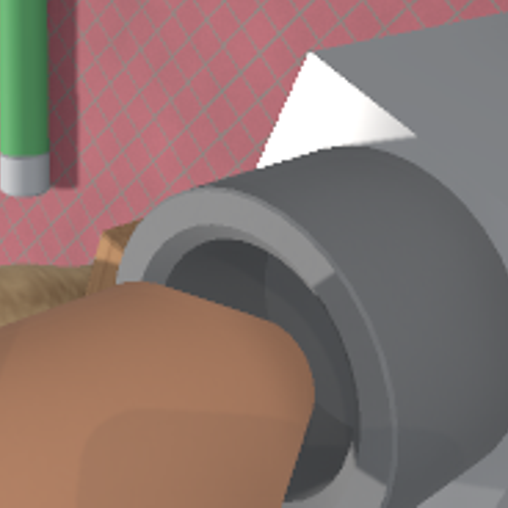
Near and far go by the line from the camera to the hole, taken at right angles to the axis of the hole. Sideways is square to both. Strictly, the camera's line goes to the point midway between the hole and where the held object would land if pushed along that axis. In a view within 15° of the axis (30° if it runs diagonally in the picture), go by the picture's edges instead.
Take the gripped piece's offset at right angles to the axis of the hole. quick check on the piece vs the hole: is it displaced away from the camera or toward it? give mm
toward the camera, 5.9 mm
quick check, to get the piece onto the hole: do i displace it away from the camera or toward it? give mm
away from the camera, 5.9 mm
